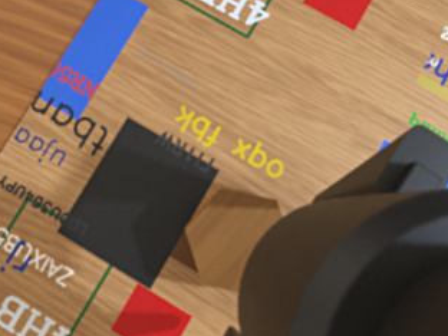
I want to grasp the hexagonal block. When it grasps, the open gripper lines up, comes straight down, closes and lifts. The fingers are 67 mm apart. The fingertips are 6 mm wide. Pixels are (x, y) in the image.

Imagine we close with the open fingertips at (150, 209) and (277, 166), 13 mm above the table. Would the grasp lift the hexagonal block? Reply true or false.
false
